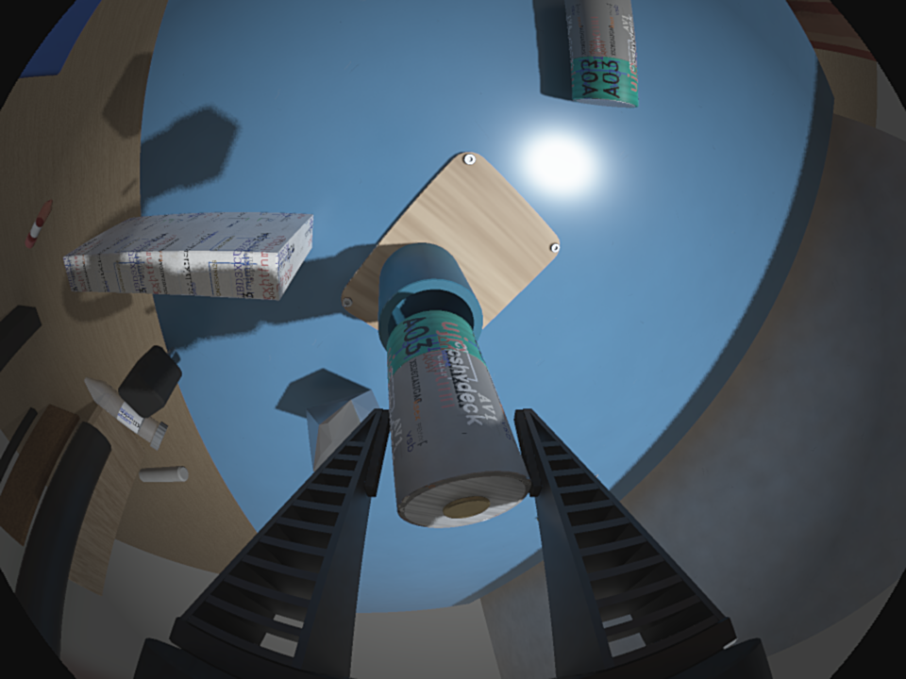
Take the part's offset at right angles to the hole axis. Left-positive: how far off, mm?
2 mm
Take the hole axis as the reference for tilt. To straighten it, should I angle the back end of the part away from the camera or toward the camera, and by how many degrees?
Toward the camera, 2 degrees
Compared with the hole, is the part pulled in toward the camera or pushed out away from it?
Pulled in
